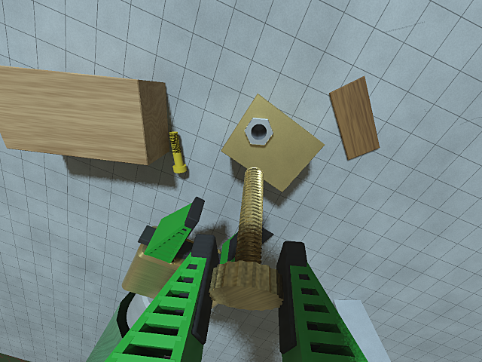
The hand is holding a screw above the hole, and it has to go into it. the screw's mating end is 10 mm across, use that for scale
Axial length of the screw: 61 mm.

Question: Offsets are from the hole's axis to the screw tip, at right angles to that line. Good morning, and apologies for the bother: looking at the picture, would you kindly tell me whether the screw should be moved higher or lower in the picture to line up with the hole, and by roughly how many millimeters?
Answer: Higher, by 15 mm

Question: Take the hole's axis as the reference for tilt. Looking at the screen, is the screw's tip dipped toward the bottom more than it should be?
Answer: No

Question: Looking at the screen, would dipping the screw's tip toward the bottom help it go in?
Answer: Yes

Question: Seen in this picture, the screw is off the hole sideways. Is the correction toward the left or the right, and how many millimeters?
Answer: Toward the right, 2 mm

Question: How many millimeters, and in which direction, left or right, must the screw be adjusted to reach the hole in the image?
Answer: 2 mm, right
